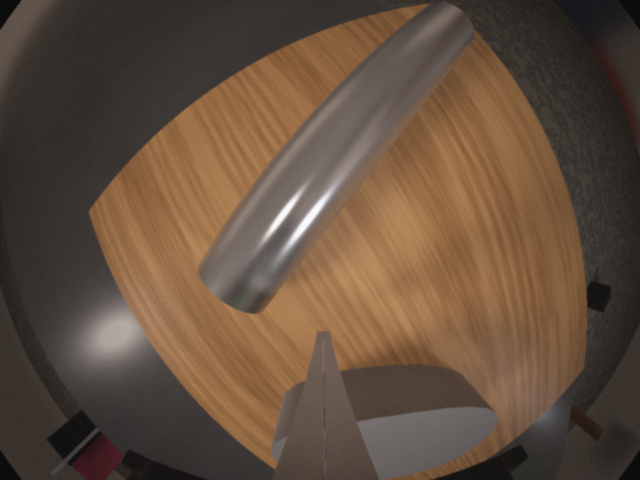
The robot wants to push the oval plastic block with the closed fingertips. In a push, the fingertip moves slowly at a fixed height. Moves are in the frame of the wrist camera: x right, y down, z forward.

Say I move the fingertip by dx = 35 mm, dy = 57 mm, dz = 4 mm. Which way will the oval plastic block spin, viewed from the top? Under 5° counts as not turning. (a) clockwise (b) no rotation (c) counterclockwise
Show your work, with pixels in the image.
The push goes from (323, 335) to (382, 414).
In the image, it goes mostly down.
The center of mass is at (390, 425).
The push's line passes through the center of mass.
Pushing down, through the center of mass, slides it with almost no turn.
Answer: b
